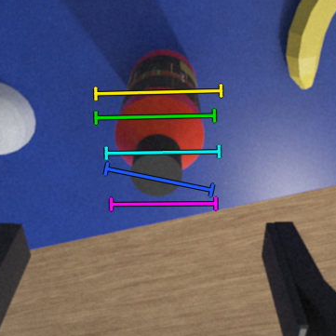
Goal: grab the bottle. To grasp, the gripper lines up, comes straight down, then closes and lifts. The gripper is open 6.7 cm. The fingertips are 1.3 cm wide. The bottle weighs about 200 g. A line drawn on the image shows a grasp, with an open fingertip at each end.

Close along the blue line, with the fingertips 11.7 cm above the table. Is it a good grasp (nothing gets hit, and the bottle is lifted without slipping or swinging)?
No
